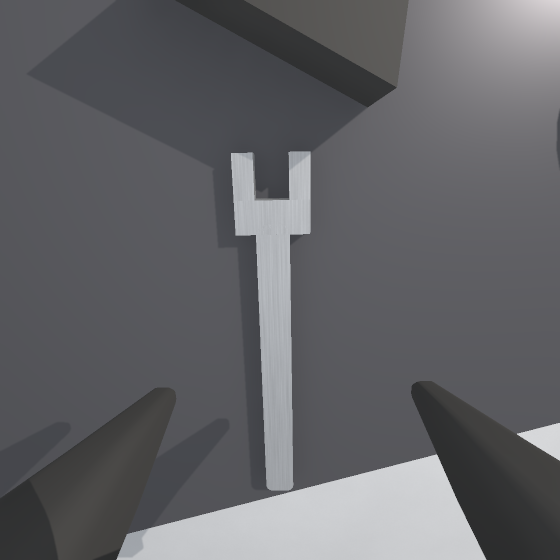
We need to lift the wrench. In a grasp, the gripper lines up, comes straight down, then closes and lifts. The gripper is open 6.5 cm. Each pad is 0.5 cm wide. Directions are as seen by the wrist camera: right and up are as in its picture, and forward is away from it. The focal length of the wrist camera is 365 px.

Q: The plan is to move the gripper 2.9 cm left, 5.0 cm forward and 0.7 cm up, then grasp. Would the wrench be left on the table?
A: Yes.
